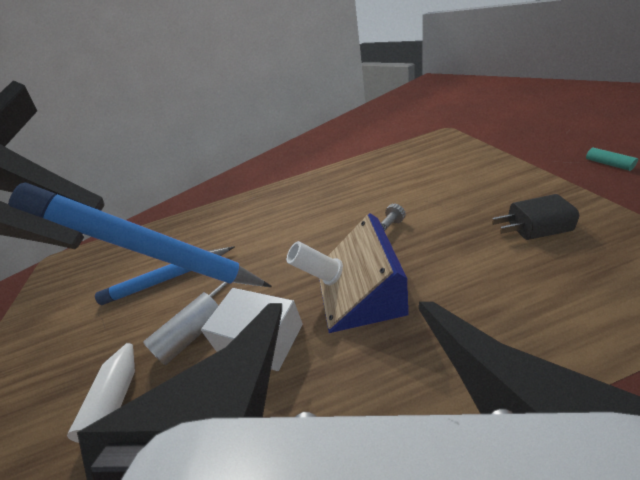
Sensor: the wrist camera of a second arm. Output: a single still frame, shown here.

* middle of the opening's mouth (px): (293, 252)
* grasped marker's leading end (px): (271, 286)
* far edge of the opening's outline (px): (289, 251)
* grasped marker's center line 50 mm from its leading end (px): (195, 259)
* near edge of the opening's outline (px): (297, 253)
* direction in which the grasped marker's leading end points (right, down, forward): [0.79, 0.38, 0.48]
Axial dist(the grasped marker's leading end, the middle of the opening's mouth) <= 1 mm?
no
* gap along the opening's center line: 0.0139 m
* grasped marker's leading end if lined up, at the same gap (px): (277, 244)
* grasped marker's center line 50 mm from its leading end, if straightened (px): (197, 255)
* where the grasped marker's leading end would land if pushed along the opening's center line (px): (289, 294)
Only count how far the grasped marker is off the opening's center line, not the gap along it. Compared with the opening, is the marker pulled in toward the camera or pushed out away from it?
Pulled in
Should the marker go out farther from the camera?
Yes
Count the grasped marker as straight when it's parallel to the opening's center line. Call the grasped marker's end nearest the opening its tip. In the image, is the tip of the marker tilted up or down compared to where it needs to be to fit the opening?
up
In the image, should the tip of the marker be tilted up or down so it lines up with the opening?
down
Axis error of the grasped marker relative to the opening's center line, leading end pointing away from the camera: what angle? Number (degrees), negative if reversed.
+1.2
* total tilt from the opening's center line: 3.0°
